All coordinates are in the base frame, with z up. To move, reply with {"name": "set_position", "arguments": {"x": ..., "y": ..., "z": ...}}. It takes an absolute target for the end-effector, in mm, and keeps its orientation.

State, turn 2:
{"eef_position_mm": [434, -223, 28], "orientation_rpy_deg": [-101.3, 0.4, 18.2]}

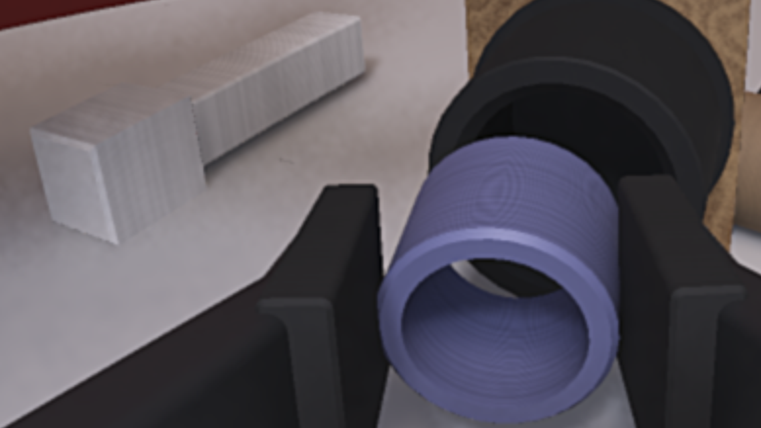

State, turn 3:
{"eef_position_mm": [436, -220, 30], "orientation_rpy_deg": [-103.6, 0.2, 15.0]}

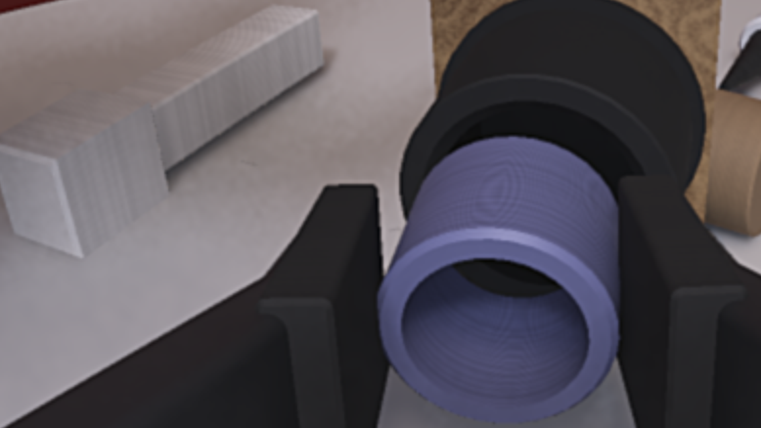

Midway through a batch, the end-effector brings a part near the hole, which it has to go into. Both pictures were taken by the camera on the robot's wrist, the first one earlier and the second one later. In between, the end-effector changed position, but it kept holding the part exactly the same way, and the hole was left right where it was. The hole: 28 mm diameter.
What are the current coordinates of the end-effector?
[436, -220, 30]
